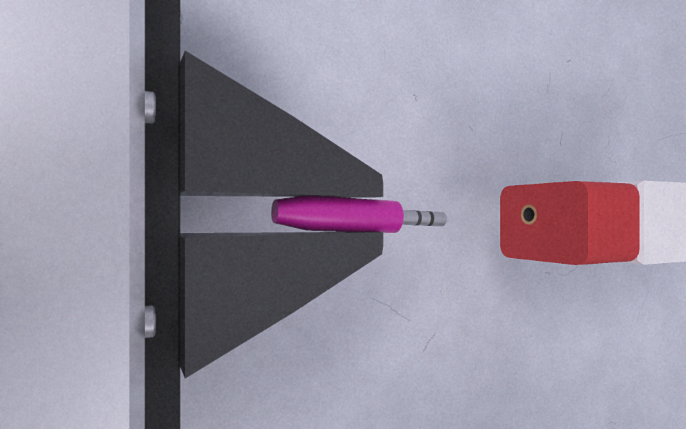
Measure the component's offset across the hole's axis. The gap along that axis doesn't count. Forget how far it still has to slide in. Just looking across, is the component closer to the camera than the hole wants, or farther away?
closer
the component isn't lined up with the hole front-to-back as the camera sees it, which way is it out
forward, toward the camera
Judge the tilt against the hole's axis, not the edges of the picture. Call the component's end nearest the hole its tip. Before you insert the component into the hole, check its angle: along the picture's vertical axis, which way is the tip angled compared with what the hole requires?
Down
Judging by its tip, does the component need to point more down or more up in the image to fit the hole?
up
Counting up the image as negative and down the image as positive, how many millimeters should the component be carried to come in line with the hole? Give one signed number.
-1 mm
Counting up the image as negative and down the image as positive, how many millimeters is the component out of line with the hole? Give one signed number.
+1 mm
